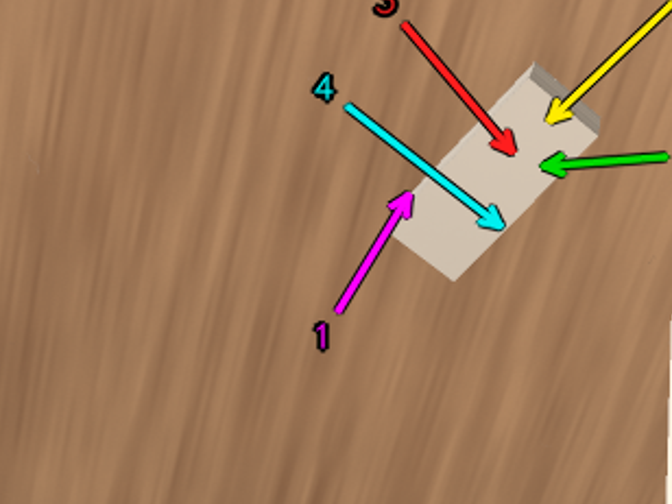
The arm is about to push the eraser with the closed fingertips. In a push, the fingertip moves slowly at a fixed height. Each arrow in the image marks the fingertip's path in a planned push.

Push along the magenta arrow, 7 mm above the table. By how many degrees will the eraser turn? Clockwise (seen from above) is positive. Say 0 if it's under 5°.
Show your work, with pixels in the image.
The push goes from (338, 310) to (408, 195).
In the image, it goes mostly up.
The center of mass is at (493, 173).
The push's line passes left of the center of mass.
Pushing up, left of the center of mass, turns it clockwise.
Answer: 23
